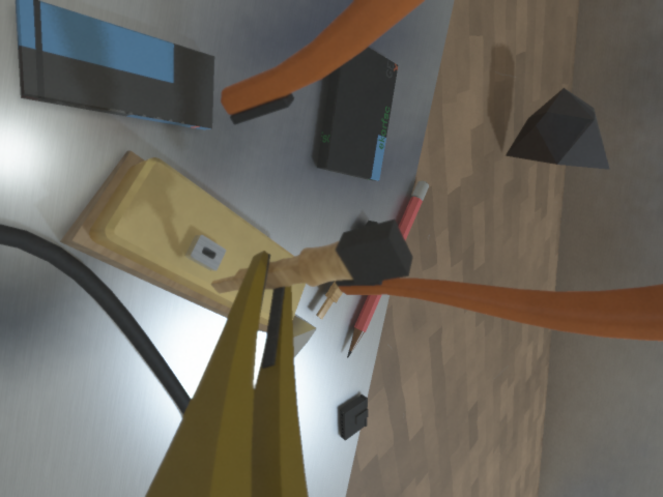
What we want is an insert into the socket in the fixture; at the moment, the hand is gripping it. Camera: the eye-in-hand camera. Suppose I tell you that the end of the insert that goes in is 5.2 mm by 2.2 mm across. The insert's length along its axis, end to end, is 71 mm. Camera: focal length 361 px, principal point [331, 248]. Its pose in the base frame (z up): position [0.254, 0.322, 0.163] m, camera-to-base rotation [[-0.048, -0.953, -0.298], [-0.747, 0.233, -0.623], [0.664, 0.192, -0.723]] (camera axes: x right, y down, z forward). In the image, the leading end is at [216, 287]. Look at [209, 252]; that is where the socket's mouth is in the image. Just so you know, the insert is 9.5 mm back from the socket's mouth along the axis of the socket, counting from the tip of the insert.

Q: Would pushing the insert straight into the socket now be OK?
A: No. Tilt the insert's tail end 11 degrees toward the bottom of the picture and 8 degrees toward the viewer, pivoting on its leading end. Turn it 21 degrees anticlockwise, as seen from its tail end. Shift the insert 12.5 mm toward the top of the picture and 2.0 mm away from the viewer. Then push it straight in.
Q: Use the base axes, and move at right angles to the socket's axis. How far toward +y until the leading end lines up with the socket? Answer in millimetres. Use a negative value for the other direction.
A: -5.6
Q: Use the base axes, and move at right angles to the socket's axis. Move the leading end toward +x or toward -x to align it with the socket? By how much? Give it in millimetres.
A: 10.9 mm +x
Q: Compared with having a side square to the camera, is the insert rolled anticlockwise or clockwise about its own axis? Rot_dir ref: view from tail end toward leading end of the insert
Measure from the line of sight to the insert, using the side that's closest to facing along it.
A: anticlockwise
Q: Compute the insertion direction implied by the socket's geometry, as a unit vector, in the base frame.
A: [-0.18, 0.17, -0.97]
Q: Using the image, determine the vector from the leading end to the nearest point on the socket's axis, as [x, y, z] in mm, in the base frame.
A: [10.9, -5.6, -2.9]
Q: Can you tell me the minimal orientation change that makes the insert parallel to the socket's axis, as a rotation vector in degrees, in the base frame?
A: [-11, -8, 1]
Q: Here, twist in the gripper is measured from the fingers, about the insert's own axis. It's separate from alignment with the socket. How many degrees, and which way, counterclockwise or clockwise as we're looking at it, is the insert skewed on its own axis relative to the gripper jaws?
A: 14 degrees clockwise
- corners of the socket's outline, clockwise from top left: [204, 245], [216, 253], [213, 260], [201, 252]
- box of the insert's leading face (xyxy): [210, 279, 222, 294]
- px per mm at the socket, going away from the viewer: 2.4
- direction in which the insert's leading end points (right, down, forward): [-0.83, 0.20, 0.52]
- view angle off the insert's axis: 40 degrees
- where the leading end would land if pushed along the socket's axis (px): [202, 285]
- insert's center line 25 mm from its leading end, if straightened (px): [260, 291]
